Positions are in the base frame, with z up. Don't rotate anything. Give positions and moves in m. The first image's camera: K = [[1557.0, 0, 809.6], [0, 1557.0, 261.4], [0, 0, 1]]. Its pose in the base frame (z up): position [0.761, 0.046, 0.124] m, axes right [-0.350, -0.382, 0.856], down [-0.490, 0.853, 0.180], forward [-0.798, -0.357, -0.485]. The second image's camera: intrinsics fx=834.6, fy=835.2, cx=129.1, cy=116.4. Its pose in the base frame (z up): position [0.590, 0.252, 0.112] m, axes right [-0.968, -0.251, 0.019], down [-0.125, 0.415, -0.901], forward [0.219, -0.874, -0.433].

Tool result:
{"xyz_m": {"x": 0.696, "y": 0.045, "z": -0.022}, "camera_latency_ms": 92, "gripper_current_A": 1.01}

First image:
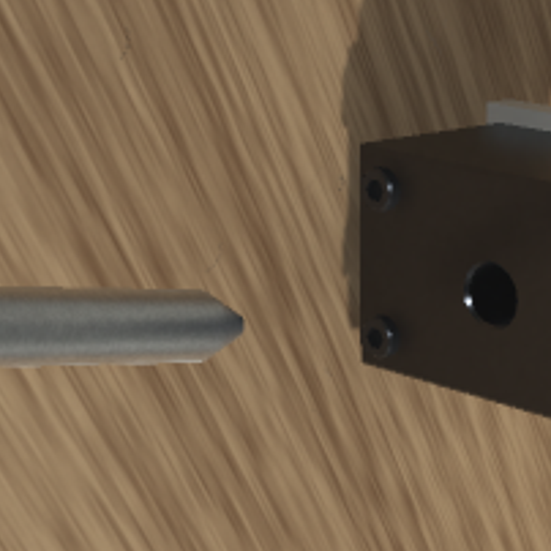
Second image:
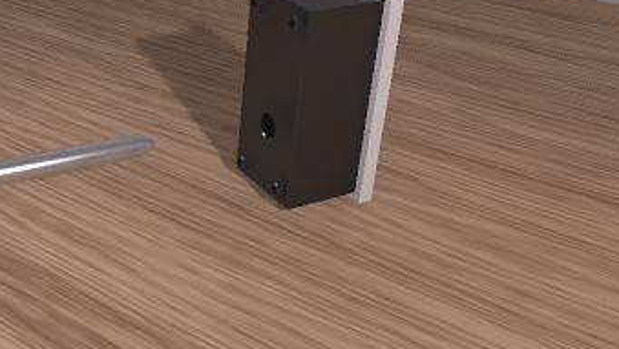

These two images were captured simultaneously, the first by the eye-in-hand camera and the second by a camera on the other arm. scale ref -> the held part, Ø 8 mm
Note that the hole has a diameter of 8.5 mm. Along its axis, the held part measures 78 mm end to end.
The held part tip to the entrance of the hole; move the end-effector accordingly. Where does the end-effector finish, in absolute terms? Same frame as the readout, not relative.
{"x": 0.662, "y": 0.022, "z": -0.022}
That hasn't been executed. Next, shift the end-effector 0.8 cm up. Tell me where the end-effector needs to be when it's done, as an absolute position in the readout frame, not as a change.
{"x": 0.696, "y": 0.045, "z": -0.014}
